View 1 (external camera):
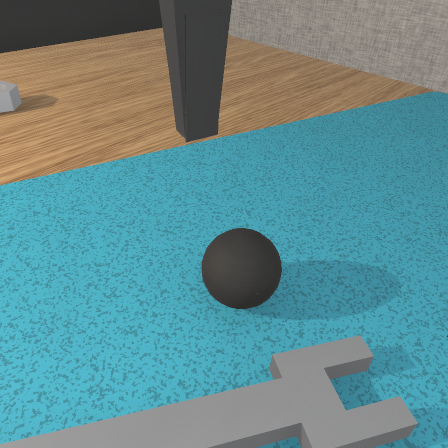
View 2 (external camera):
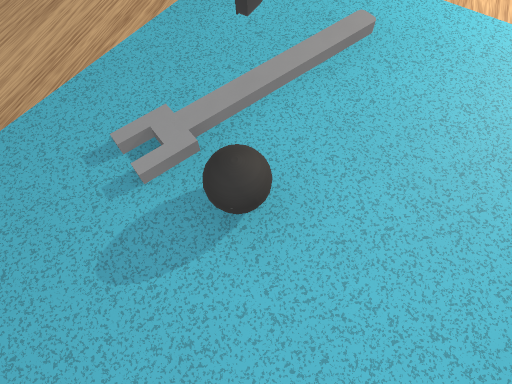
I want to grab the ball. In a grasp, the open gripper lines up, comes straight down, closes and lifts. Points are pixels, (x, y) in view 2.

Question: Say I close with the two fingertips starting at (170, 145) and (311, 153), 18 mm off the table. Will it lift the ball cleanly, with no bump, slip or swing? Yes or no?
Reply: No
